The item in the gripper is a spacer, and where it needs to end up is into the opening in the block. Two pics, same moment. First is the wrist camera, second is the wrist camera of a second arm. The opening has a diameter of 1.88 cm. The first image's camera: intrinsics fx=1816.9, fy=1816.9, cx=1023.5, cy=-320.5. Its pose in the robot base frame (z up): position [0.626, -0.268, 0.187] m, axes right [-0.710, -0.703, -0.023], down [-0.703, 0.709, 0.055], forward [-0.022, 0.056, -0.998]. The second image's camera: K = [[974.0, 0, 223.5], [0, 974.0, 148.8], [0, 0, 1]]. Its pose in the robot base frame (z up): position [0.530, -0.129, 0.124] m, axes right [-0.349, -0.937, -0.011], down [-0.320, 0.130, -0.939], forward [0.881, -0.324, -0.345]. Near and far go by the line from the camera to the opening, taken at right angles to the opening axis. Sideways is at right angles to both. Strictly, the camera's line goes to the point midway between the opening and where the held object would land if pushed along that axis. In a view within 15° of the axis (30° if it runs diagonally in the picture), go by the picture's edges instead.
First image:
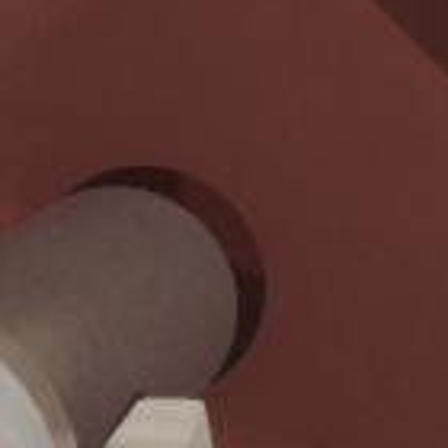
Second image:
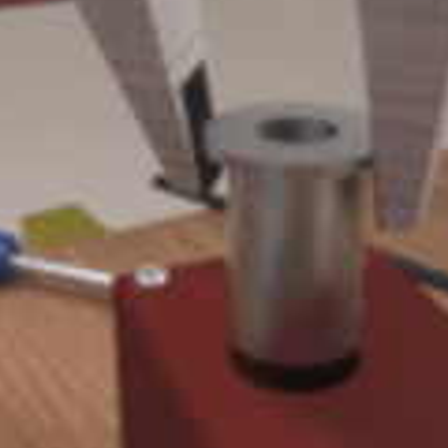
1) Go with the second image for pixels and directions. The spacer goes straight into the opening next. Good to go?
Yes. It's lined up and straight, so slide it straight in.
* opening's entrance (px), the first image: (146, 283)
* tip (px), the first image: (118, 304)
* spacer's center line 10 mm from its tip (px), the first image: (44, 361)
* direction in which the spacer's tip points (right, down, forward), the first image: [0.02, -0.05, 1.00]
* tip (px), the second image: (294, 329)
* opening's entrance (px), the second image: (294, 355)
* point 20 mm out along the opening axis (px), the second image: (296, 226)
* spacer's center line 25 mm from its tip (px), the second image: (297, 162)
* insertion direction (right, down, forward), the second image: [0.01, 0.94, 0.35]
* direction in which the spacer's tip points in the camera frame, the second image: [0.01, 0.94, 0.35]
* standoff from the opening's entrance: 4.2 mm
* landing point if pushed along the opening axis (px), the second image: (294, 355)
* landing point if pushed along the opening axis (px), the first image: (146, 283)
